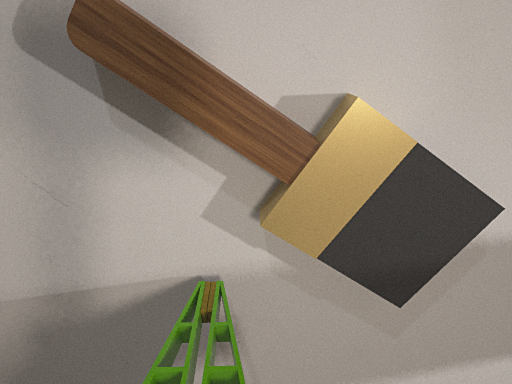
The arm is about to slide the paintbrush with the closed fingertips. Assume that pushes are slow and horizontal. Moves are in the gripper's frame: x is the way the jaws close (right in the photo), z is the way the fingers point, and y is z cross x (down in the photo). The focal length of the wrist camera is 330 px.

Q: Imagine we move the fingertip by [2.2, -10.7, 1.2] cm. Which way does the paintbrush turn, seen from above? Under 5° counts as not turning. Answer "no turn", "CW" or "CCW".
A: CW
